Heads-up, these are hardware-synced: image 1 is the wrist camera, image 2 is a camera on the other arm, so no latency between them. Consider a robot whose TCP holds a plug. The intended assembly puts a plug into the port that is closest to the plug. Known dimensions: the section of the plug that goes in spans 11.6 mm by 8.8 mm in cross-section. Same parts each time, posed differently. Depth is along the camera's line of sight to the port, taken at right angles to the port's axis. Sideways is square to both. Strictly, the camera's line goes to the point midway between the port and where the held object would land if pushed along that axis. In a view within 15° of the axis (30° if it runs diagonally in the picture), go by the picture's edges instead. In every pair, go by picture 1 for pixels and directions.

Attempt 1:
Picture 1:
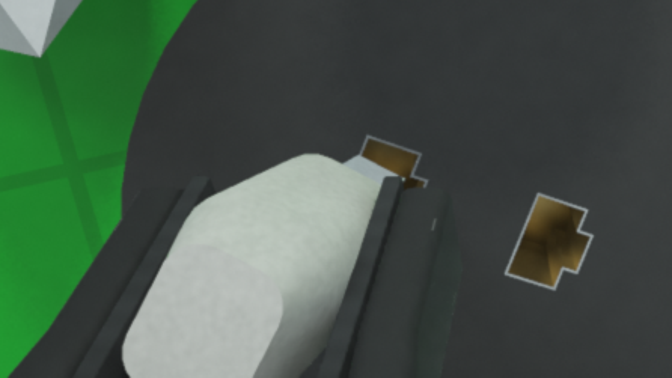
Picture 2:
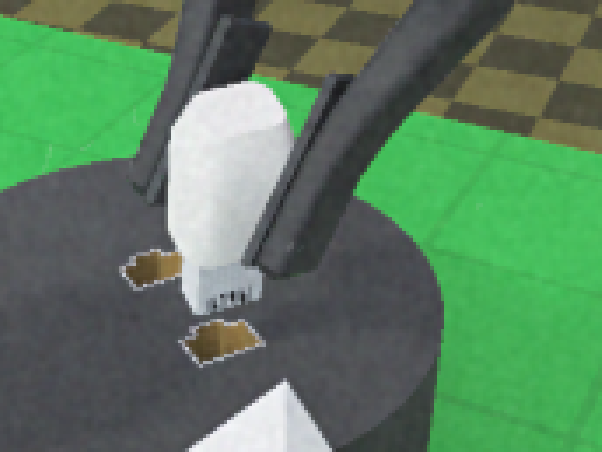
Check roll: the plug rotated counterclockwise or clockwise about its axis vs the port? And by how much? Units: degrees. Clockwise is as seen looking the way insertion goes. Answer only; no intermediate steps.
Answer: 5° clockwise
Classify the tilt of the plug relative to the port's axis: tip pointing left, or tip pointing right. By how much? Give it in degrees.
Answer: 12° right
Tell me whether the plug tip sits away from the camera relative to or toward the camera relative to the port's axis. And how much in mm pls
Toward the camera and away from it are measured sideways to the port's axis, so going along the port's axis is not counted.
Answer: 0.9 mm toward

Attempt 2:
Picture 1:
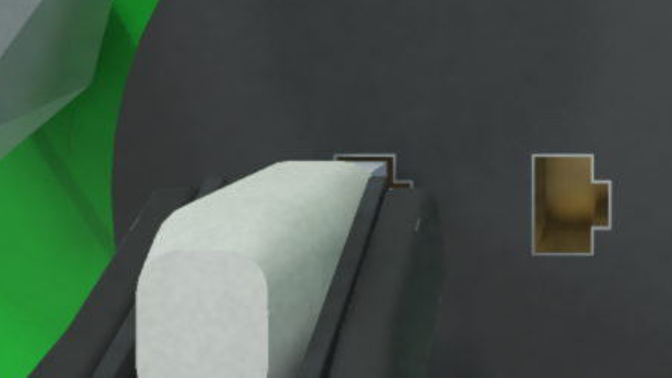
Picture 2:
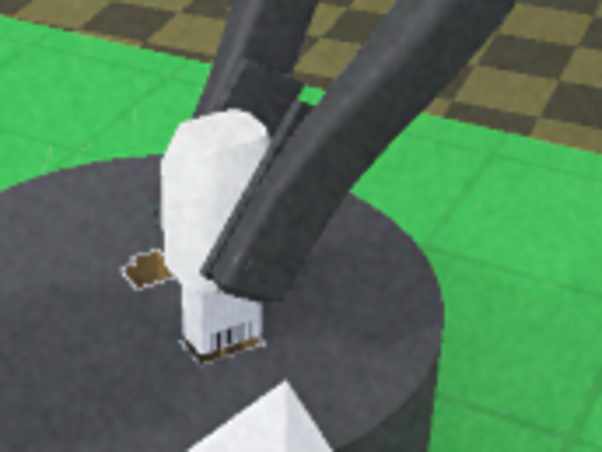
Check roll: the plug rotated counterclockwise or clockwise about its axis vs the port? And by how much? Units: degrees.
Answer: 0°
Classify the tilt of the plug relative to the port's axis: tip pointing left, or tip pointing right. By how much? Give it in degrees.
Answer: 0°
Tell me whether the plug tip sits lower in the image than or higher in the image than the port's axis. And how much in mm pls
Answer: 0.0 mm

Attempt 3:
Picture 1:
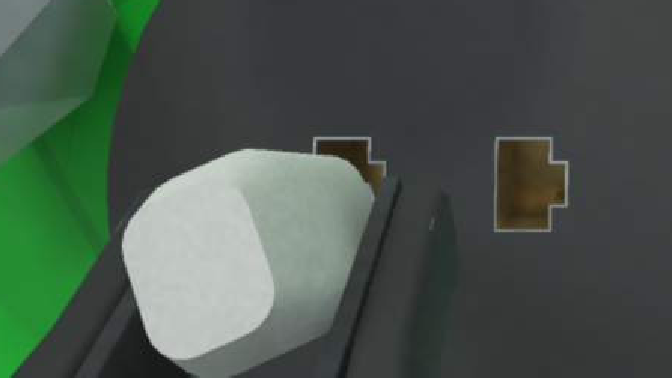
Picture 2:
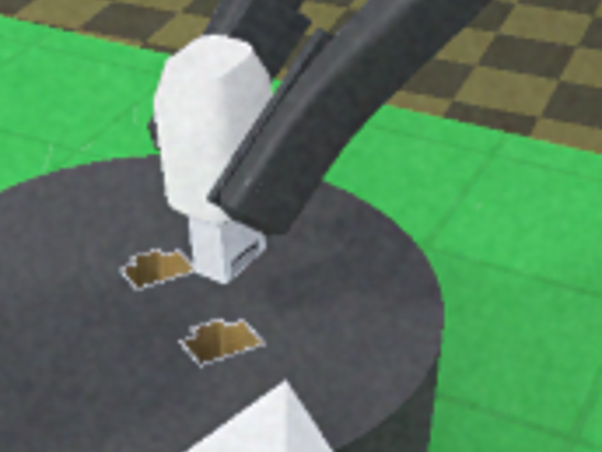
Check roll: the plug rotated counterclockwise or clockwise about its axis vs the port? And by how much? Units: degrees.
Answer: 24° counterclockwise
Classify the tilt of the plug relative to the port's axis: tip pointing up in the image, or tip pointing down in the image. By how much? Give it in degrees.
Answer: 6° down
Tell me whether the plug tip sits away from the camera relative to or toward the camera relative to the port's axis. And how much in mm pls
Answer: 3.9 mm toward

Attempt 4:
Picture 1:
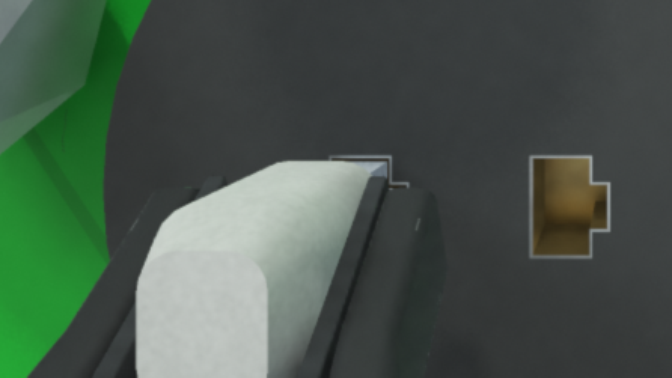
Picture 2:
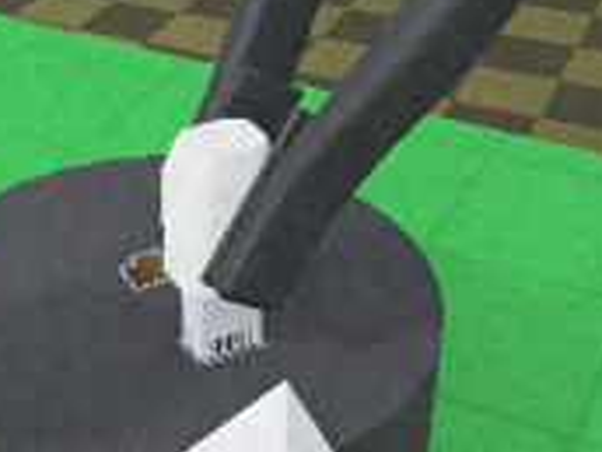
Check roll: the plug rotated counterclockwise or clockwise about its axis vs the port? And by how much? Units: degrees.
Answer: 0°
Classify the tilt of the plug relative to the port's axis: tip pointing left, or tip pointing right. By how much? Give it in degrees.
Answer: 0°
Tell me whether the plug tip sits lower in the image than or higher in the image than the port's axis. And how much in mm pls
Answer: 0.1 mm lower

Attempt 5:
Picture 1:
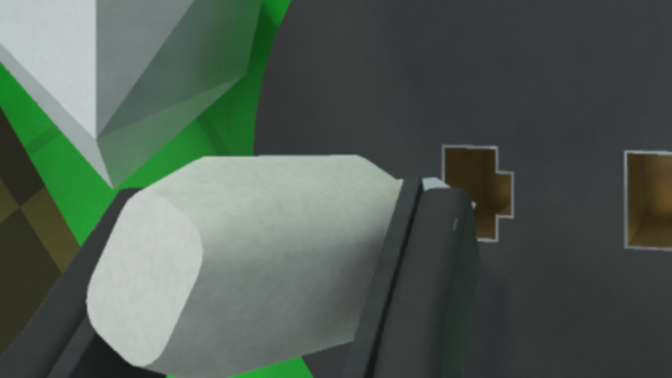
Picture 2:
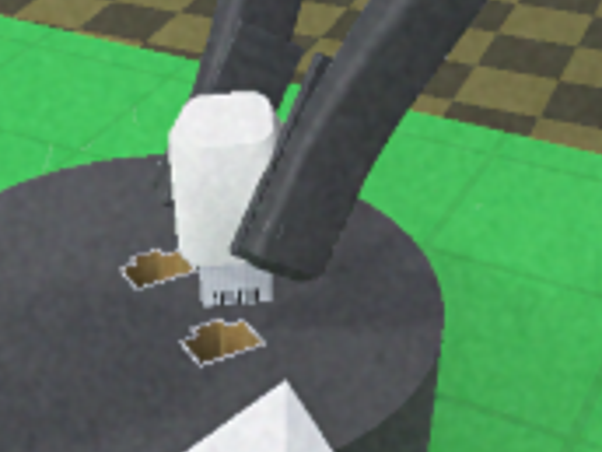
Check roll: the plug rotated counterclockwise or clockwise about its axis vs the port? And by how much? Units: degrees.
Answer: 24° clockwise
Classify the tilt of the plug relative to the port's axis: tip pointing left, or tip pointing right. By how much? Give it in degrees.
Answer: 13° right
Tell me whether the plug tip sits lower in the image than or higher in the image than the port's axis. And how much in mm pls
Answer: 2.4 mm lower
